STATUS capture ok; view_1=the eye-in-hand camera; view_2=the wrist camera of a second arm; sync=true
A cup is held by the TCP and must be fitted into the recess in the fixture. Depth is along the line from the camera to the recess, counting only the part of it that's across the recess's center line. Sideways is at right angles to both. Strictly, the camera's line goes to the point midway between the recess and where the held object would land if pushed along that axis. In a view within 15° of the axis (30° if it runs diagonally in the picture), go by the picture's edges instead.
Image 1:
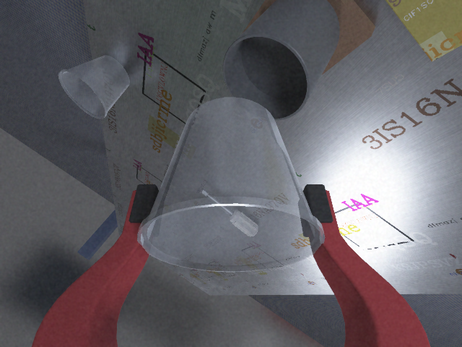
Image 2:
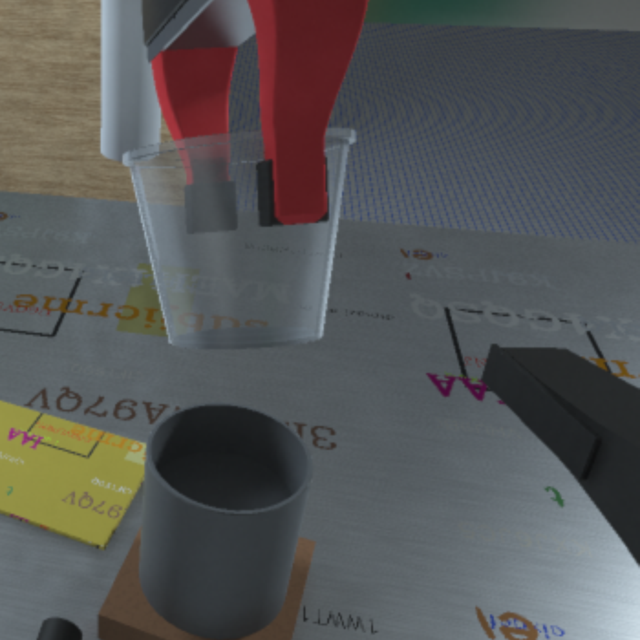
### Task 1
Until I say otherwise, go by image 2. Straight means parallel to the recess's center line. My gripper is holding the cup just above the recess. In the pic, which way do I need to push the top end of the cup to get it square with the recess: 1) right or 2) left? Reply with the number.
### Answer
1
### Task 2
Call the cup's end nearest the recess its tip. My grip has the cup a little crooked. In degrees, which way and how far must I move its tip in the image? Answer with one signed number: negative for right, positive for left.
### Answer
10°
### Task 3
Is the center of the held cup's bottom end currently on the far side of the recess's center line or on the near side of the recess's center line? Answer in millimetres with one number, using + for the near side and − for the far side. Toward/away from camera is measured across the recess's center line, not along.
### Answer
-2.3
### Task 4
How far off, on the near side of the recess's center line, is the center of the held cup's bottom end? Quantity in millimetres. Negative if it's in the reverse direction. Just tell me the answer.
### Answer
-2.3
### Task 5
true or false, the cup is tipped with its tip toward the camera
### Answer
true
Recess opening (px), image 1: (263, 82)
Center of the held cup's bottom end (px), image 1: (231, 134)
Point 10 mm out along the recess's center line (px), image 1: (255, 93)
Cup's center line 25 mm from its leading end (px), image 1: (231, 181)
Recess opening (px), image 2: (228, 453)
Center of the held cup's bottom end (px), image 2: (244, 338)
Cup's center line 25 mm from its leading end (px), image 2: (239, 244)
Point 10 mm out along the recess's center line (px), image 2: (231, 427)
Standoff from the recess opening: 39.6 mm
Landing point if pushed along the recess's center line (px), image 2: (229, 448)
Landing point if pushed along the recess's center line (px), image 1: (266, 85)
